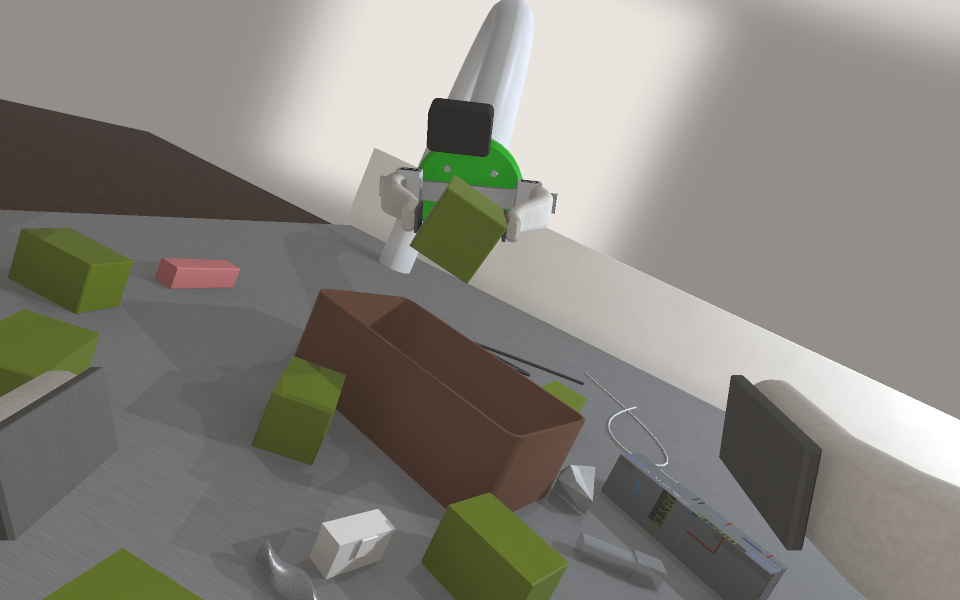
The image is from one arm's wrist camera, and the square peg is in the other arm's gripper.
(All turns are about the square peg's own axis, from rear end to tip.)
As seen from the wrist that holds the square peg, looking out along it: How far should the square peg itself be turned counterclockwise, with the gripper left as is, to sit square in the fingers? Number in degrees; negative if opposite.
-29
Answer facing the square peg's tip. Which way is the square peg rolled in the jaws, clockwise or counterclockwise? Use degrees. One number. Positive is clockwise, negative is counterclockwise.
29
